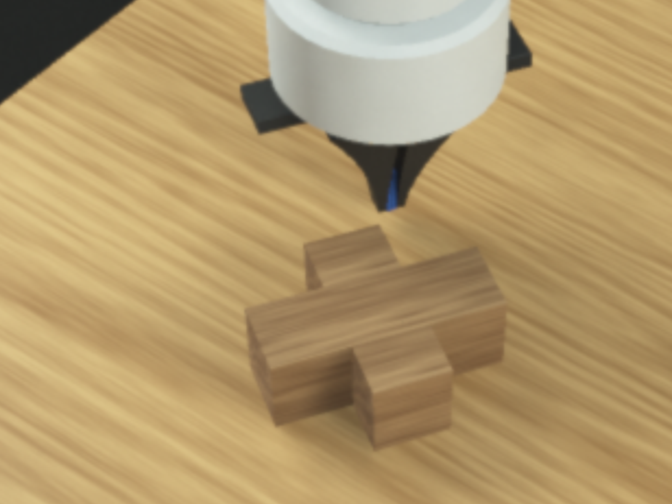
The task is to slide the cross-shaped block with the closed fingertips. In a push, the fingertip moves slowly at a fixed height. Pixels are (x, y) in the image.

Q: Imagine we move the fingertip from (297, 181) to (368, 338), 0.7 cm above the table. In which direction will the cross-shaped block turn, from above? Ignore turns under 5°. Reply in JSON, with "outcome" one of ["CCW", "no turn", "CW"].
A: {"outcome": "no turn"}

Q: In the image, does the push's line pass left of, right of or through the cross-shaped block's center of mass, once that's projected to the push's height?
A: Through it

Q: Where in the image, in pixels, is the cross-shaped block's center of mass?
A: (376, 336)

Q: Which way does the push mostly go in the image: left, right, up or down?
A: down
